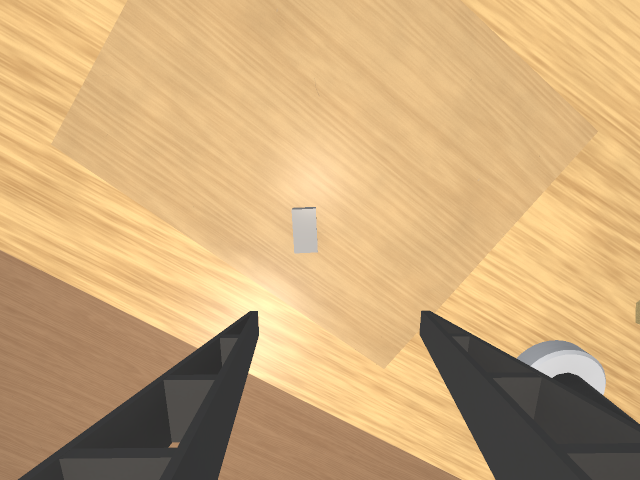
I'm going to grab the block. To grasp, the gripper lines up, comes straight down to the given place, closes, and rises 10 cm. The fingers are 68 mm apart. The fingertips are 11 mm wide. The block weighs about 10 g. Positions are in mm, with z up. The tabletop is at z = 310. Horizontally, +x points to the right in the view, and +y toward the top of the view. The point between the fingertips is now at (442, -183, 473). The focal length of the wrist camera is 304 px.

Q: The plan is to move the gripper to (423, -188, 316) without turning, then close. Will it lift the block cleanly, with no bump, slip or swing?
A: Yes.
